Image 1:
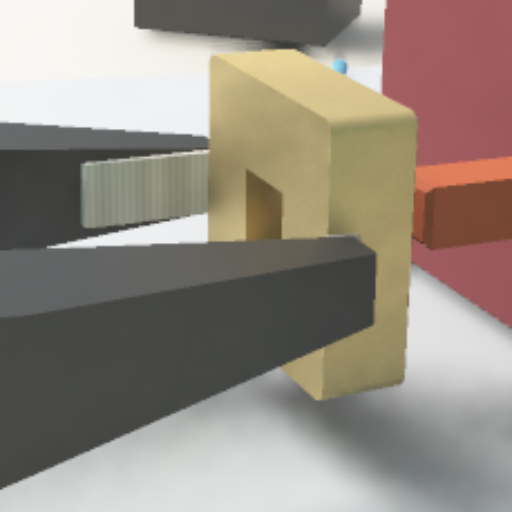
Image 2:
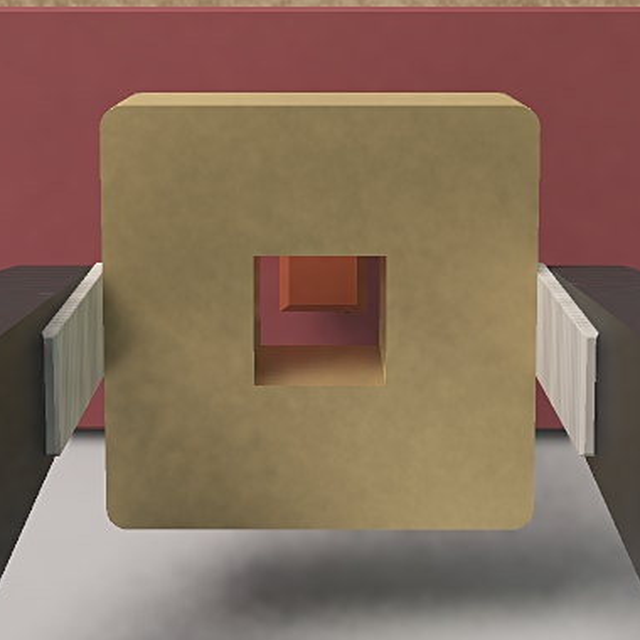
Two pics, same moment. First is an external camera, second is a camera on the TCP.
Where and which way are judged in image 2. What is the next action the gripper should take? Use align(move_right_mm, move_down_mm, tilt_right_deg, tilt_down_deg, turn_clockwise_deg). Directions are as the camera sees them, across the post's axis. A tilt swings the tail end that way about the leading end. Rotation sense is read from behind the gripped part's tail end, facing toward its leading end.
align(0.3, 1.0, 0, 0, 0)
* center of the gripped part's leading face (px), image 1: (345, 211)
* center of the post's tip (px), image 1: (411, 209)
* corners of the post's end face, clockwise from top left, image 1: (400, 178), (425, 193), (422, 242), (397, 226)
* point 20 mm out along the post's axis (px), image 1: (298, 223)
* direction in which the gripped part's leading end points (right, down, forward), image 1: [0.87, -0.14, 0.47]
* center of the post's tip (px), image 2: (322, 271)
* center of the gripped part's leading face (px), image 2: (320, 286)
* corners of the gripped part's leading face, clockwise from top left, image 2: (122, 92), (517, 92), (511, 474), (128, 474)
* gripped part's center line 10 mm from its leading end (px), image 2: (320, 310)
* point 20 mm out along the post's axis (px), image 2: (323, 315)
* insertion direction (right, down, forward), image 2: [0.00, -0.09, 1.00]
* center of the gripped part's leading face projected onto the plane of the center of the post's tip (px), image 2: (320, 263)
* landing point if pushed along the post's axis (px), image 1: (410, 203)

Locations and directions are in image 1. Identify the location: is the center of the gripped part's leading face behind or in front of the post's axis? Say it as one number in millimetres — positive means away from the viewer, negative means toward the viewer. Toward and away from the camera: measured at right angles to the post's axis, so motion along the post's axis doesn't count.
-0.1

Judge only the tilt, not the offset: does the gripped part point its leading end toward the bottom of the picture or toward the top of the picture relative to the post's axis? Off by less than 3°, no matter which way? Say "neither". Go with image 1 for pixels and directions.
neither

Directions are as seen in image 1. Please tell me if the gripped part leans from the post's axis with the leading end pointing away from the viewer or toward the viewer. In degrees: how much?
0°
